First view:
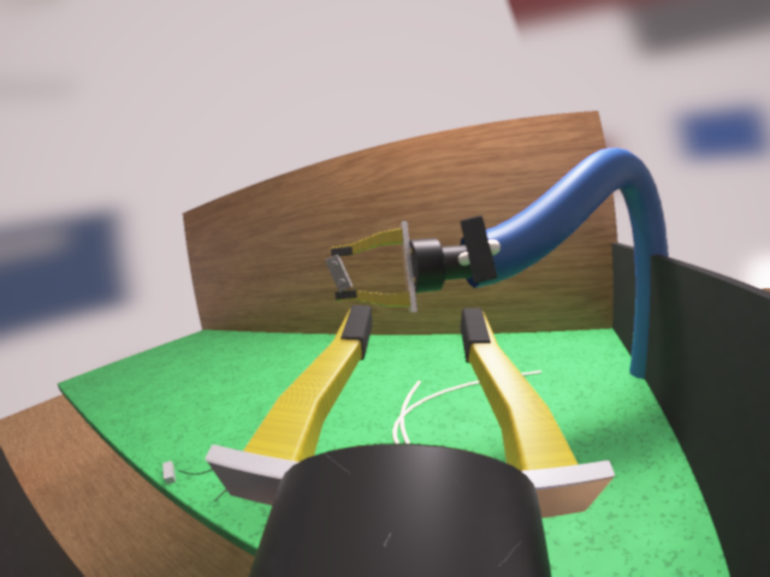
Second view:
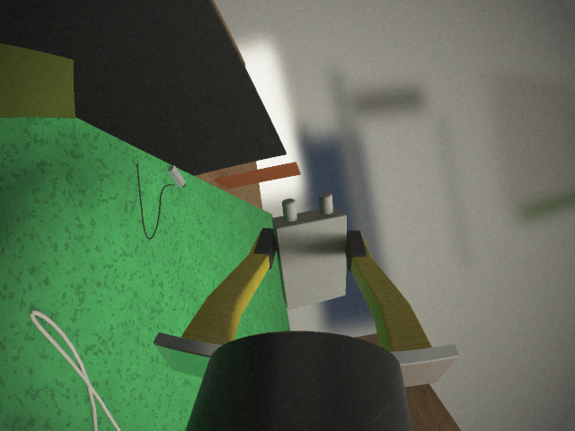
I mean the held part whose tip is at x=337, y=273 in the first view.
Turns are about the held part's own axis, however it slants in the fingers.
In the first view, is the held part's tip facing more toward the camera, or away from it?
Toward

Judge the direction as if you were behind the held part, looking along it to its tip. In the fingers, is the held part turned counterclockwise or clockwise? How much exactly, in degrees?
Clockwise, 19 degrees

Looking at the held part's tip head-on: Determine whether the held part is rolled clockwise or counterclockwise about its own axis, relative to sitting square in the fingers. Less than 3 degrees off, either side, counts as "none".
Counterclockwise

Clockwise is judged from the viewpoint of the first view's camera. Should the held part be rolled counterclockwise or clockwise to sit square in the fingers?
Clockwise

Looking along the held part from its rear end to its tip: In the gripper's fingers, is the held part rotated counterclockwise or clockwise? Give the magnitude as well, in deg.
Clockwise, 19 degrees
